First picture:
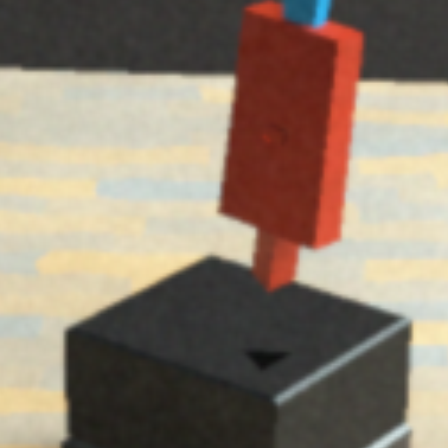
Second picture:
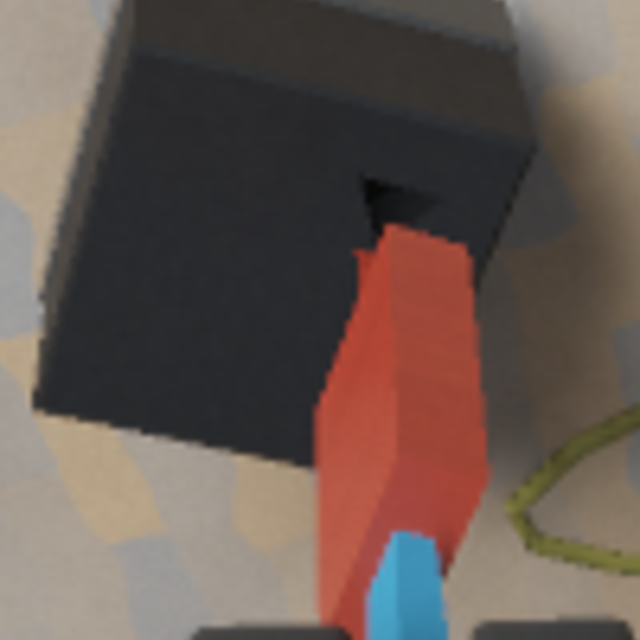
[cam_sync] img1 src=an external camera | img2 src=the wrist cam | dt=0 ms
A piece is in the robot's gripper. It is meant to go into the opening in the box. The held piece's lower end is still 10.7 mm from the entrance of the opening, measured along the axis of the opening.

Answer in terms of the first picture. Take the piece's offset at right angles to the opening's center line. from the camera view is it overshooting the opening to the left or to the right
to the right

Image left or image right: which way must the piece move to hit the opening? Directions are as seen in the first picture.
Image left

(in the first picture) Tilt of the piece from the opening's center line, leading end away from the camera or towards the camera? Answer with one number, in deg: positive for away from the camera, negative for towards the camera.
-1.2

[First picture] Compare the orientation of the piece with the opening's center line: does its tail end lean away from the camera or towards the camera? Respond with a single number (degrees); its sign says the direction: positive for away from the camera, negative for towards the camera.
1.2

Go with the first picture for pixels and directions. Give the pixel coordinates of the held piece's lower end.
[272, 281]

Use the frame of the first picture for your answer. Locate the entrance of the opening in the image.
[264, 357]

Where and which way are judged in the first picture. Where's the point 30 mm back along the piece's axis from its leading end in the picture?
[298, 63]

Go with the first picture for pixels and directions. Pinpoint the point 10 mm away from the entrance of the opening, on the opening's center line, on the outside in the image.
[266, 289]

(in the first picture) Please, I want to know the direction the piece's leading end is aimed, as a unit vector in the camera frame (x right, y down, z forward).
[-0.17, 0.90, 0.39]

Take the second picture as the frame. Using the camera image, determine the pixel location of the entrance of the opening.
[394, 209]

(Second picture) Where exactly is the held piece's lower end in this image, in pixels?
[388, 278]

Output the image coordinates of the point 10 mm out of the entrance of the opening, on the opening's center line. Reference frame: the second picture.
[404, 277]

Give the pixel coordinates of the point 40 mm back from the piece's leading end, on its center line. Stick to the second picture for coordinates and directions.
[403, 614]

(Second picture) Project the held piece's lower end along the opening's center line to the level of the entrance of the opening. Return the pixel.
[378, 205]

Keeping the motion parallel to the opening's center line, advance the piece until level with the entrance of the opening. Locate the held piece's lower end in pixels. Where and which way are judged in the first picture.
[270, 354]
